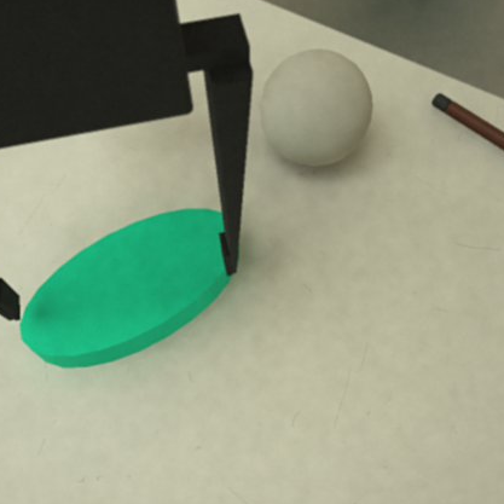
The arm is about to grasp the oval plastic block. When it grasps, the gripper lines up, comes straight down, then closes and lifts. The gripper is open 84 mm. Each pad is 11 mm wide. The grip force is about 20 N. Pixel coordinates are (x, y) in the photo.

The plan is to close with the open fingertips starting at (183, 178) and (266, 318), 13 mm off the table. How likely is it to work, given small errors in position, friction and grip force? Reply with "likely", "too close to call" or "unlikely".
too close to call
